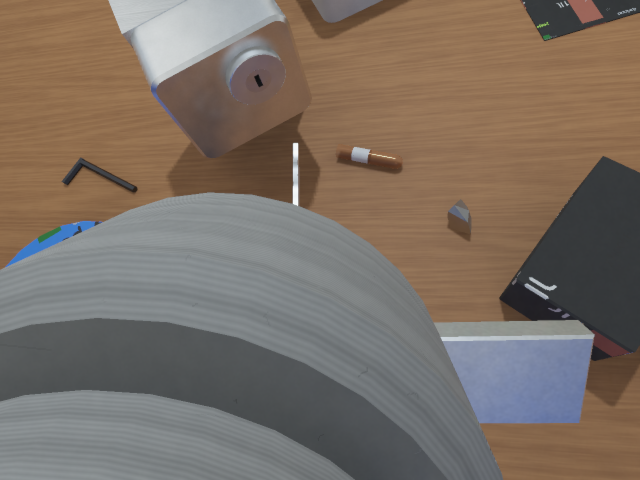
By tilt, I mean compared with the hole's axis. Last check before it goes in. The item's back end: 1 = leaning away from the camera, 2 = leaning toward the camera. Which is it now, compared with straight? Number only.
1
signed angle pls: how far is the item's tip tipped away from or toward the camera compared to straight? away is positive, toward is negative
-8°
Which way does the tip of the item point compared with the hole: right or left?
Right
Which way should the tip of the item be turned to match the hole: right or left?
Left
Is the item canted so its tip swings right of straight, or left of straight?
Right
